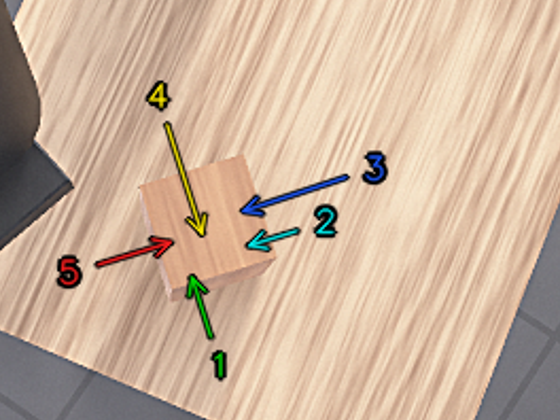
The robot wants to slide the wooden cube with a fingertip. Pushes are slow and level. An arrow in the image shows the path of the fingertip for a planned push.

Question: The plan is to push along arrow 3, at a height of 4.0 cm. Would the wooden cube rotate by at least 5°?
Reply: No.
